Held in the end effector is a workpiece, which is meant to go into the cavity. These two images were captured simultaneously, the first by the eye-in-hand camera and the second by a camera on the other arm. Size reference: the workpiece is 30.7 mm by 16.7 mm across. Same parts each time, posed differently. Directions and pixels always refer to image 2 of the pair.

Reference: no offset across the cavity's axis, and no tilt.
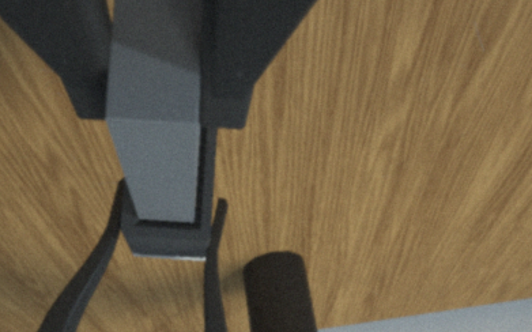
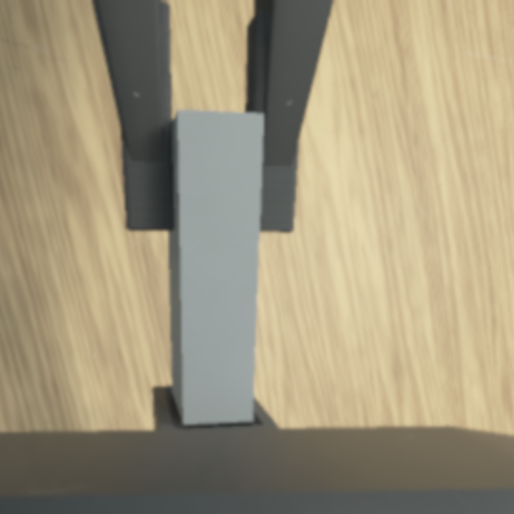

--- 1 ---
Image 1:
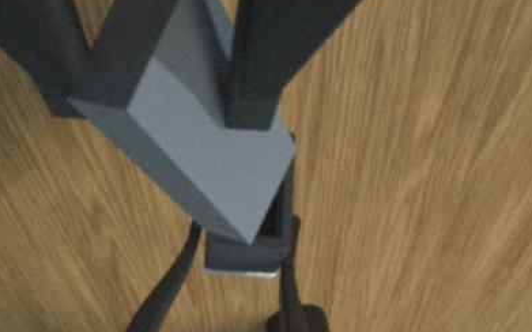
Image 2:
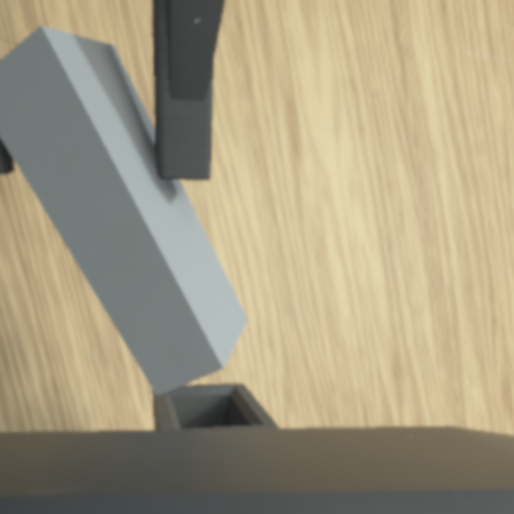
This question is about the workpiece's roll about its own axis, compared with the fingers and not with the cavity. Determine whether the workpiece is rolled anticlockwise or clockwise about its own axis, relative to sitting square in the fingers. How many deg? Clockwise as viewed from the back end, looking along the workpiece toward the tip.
25° clockwise
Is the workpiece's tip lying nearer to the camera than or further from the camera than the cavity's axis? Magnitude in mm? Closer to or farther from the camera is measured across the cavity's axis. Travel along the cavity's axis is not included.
9.9 mm nearer
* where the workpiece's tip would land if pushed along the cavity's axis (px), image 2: (206, 416)

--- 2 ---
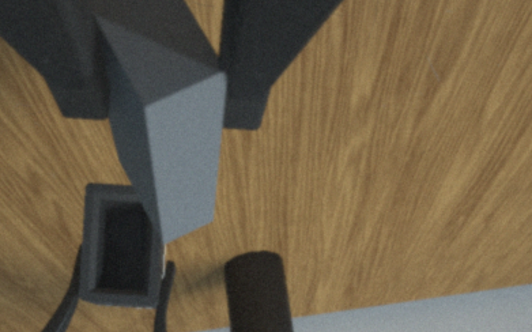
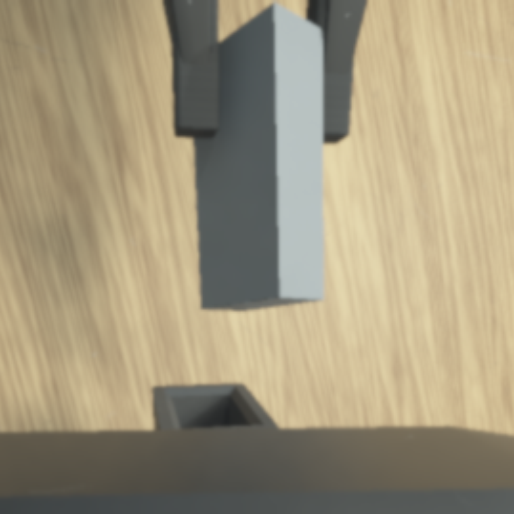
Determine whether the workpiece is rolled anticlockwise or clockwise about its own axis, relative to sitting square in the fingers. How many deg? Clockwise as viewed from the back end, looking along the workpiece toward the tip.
31° anticlockwise
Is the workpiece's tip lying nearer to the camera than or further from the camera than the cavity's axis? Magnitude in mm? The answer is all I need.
16.2 mm further
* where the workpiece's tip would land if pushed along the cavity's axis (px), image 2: (256, 389)

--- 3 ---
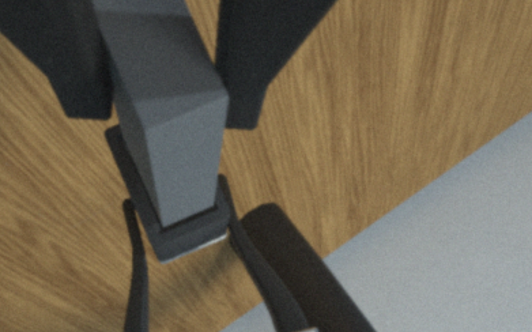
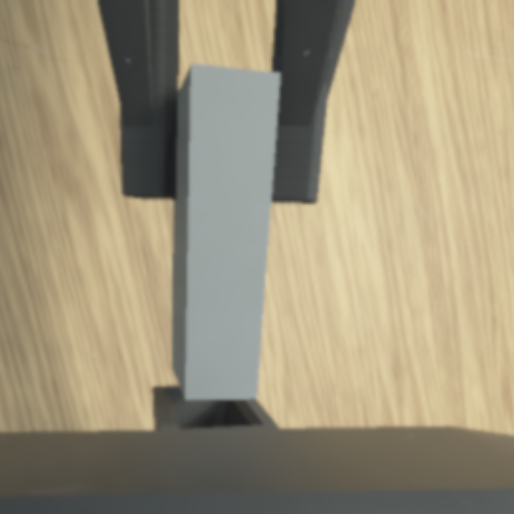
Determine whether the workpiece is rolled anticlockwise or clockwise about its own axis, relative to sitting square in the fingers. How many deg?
28° anticlockwise
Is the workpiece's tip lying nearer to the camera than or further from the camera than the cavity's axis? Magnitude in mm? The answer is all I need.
2.3 mm nearer
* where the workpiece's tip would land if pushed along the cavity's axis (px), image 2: (210, 407)
